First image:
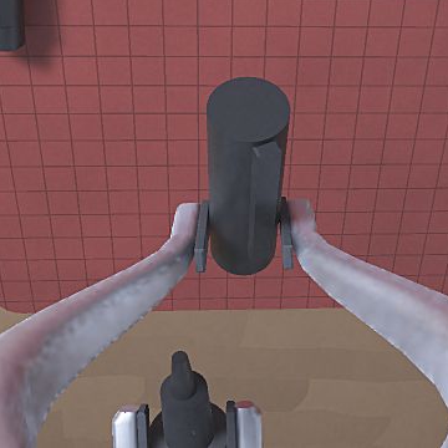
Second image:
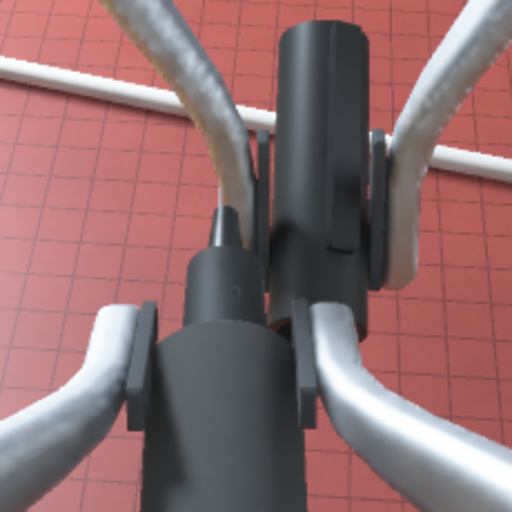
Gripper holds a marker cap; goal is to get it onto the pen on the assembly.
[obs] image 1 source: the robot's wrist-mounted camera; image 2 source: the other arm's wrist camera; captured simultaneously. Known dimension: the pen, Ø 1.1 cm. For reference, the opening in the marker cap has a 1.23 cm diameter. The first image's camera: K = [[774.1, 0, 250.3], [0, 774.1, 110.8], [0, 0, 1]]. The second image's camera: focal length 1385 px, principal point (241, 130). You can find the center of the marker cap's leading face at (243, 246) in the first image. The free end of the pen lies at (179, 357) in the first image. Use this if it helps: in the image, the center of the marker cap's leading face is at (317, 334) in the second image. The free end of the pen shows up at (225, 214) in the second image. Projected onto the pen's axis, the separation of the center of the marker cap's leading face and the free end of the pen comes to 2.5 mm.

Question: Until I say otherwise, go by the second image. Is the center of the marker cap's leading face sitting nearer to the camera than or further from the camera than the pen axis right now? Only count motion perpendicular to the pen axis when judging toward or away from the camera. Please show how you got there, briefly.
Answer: The second image: leading end at (317, 334), pen at (225, 214)
The first image: leading end at (243, 246), pen at (179, 357)
Let g be the gap along the axis, d the offset away from the second image's camera, and s the offset to the right in the second image
s ≈ 12.5 mm
In the second image it looks -17.8 mm out along the axis: 0.73 g - 0.68 d + 0.03 s = -17.8
In the first image it looks 22.0 mm out along the axis: 0.64 g + 0.75 d - 0.14 s = 22.0
Solving: g = 2.6 mm, d = 29.5 mm
=> Further

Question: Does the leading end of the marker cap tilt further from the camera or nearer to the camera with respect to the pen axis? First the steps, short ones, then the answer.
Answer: Leading end at (317, 334)
50 mm back along its center line: (324, 47)
If it were straight, that would be at (304, 107)
The difference has a component of 69.0 px nearer to the camera
At about 4.39 px/mm, that's 69.0 / 4.39 = 15.7 mm
Its back end leans asin(15.7 / 50) = 18° that way, so its leading end points further from the camera
=> Further

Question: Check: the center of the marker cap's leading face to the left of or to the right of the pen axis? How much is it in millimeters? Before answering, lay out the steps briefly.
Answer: Leading end at (317, 334), pen at (225, 214)
Gap along the axis ≈ 2.5 mm
Pushed straight on, it lands at (317, 347)
Its miss has a component of 88.5 px to the right
Scale that way ≈ 7.08 px/mm
Offset = 88.5 / 7.08 = 12.5 mm
=> Right, 12.5 mm

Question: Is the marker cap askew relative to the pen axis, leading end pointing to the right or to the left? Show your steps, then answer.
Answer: Leading end at (317, 334)
50 mm back along its center line: (324, 47)
If it were straight, that would be at (304, 107)
The difference has a component of 18.3 px to the right
At about 5.84 px/mm, that's 18.3 / 5.84 = 3.1 mm
Its back end leans asin(3.1 / 50) = 4° that way, so its leading end points to the left
=> Left

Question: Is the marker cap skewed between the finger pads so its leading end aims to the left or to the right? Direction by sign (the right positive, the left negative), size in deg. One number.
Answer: -3
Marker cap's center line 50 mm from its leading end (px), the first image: (248, 110)
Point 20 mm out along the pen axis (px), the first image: (170, 286)
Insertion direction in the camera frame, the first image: [0.04, 0.84, 0.54]
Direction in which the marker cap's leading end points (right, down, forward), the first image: [-0.03, 0.63, 0.78]
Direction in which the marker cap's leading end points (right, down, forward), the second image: [-0.05, 0.88, -0.47]
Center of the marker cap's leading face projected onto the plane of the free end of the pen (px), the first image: (243, 254)
